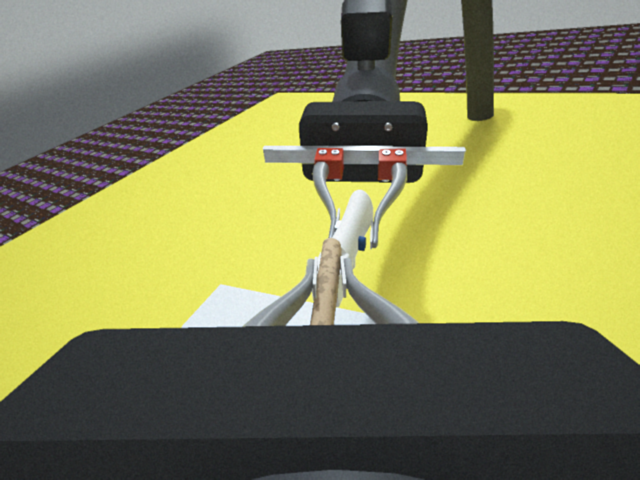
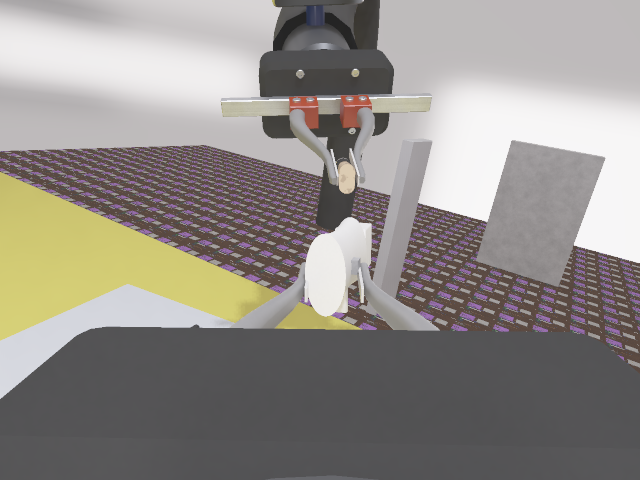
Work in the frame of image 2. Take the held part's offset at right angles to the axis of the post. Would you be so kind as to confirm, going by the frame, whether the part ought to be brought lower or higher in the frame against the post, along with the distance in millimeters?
Higher, 29 mm

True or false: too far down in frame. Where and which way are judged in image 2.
True

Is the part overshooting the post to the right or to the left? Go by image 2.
right

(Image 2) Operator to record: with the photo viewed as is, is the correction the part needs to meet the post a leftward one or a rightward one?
Leftward

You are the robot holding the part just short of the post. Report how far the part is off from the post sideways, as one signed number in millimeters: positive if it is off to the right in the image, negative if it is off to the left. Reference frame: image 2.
+5 mm

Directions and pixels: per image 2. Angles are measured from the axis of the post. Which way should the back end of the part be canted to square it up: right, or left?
It should be canted right.

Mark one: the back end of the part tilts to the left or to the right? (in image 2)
left

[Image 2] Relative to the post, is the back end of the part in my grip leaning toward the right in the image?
No
